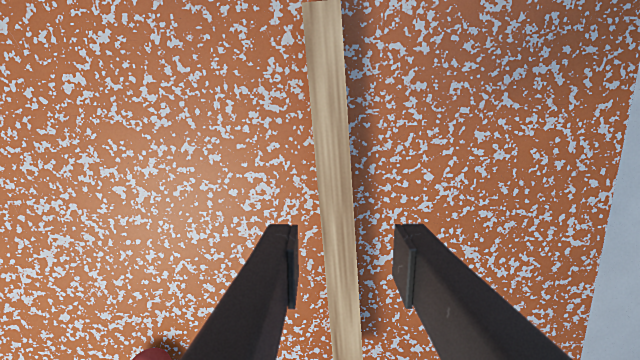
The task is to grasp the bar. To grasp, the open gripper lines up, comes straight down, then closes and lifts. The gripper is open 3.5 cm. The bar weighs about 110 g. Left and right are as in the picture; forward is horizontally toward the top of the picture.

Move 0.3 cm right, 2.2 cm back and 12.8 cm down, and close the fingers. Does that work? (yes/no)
yes

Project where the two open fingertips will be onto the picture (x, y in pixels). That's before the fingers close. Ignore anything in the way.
(312, 201) and (358, 201)

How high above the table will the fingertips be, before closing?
1.5 cm

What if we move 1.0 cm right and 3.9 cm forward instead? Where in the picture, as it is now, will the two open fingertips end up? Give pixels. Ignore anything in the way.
(326, 145) and (428, 145)

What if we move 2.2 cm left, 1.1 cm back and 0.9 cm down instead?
(244, 267) and (331, 266)

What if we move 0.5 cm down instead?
(299, 244) and (390, 244)

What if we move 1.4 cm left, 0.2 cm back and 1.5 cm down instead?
(267, 239) and (351, 239)
